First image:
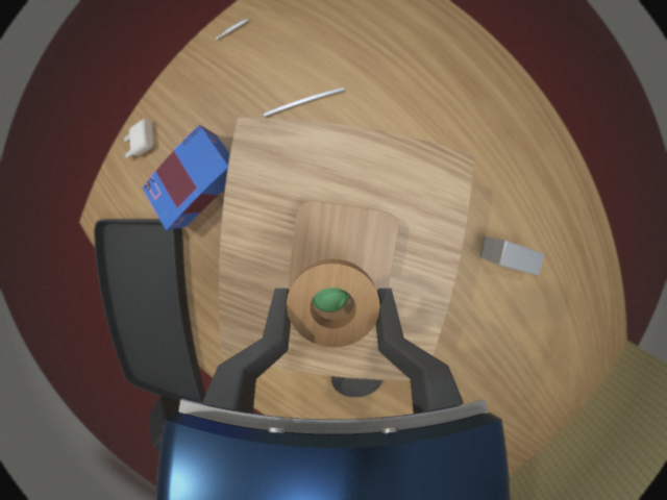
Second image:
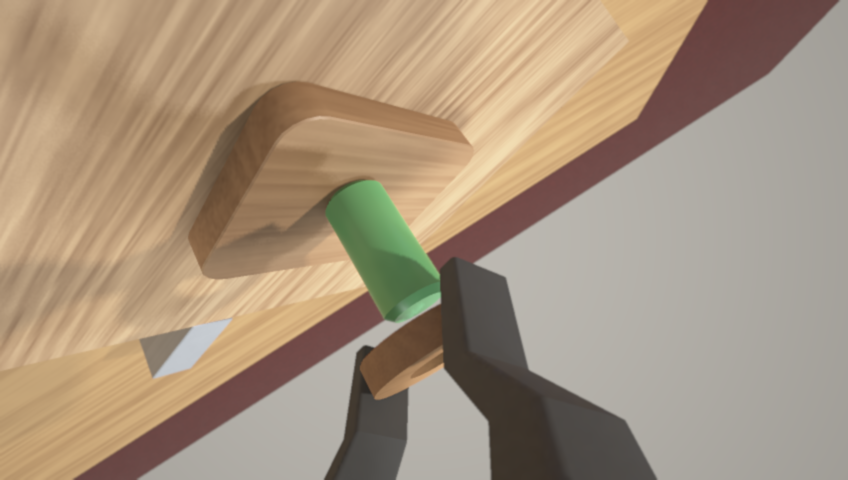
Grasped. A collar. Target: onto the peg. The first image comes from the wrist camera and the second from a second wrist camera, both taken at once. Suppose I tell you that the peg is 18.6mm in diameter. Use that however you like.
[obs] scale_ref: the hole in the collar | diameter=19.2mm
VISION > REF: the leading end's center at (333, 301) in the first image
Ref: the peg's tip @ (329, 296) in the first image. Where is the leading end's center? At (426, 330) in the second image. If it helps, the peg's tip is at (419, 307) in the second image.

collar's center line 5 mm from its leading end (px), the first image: (333, 305)
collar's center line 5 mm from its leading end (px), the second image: (436, 347)
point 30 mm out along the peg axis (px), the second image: (483, 414)
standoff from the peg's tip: 5.9 mm
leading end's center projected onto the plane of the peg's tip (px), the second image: (415, 311)
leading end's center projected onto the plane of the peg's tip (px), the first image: (333, 296)
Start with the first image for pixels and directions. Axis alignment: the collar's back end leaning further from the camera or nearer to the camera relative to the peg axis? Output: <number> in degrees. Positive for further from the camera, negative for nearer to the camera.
3
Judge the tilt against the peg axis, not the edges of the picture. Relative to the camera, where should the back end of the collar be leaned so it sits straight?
Toward the camera
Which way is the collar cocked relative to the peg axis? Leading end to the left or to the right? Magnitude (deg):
2 degrees right
